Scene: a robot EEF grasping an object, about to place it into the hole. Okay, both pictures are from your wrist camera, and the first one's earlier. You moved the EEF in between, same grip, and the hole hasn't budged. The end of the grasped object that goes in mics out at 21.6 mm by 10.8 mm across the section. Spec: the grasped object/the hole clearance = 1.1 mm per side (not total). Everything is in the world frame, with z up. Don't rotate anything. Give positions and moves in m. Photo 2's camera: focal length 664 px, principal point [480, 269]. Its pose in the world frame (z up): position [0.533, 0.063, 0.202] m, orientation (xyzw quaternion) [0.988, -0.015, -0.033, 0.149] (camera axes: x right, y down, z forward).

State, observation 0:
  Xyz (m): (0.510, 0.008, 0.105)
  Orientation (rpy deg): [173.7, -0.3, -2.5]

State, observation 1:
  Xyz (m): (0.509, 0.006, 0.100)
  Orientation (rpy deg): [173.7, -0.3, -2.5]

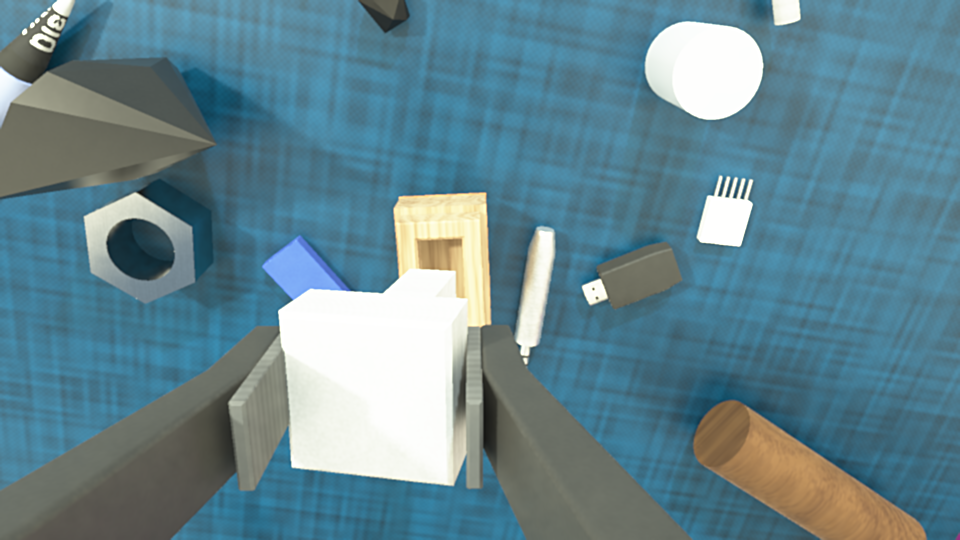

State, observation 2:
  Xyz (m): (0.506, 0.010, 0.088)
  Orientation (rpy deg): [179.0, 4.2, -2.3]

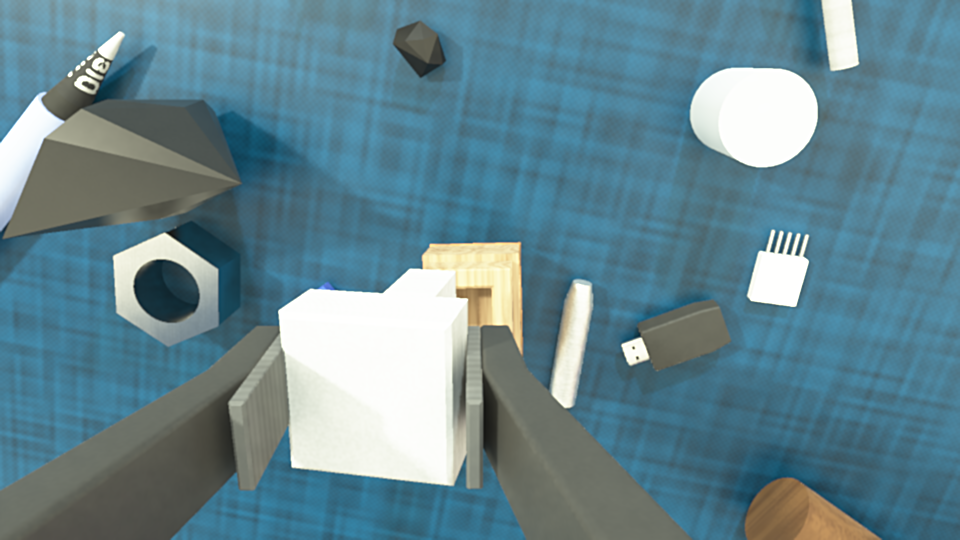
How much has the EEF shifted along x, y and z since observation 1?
(-0.003, 0.004, -0.012)
